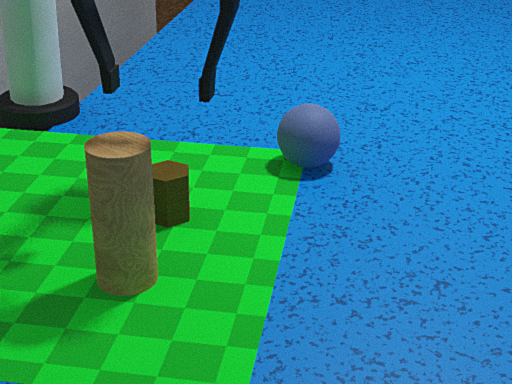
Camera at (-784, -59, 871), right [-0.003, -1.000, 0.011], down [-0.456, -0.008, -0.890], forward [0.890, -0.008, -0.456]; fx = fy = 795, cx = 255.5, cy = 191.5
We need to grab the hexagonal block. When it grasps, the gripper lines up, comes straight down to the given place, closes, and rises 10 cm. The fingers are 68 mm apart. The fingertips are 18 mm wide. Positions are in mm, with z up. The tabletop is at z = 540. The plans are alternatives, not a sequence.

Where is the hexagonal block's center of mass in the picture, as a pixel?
(167, 193)

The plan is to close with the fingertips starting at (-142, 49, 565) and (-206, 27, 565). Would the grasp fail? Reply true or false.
true

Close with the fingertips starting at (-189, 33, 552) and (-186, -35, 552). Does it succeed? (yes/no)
yes
